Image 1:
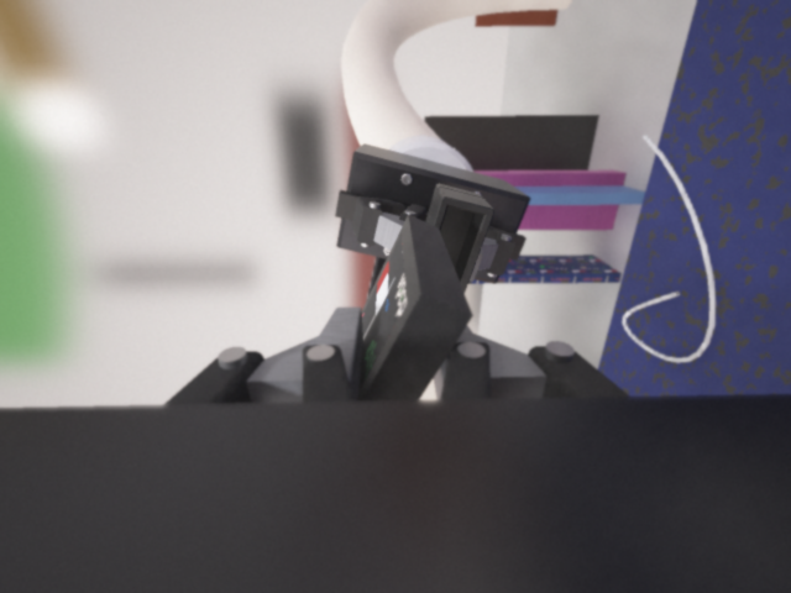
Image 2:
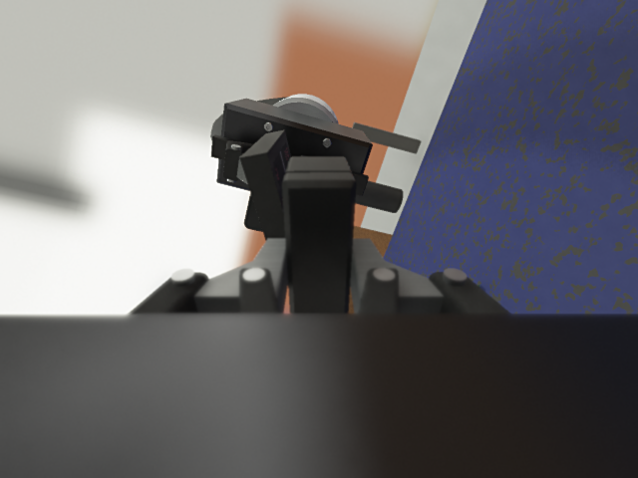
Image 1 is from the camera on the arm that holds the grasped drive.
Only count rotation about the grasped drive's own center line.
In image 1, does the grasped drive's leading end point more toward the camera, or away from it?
Away
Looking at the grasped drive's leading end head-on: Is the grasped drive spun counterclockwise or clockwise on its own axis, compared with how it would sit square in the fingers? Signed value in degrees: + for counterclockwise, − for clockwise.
26
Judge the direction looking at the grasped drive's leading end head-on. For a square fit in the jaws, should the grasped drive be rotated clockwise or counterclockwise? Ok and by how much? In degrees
Clockwise, 26 degrees
